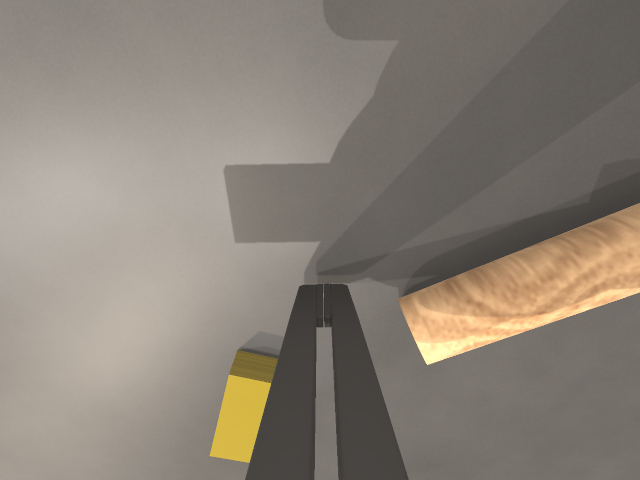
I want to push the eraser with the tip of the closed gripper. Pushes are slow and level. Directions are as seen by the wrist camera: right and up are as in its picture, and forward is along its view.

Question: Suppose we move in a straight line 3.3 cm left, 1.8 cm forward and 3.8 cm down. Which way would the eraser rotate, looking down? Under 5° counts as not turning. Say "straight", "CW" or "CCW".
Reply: CCW

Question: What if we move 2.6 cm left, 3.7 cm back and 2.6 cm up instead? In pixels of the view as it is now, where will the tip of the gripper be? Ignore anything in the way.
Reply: [207, 197]
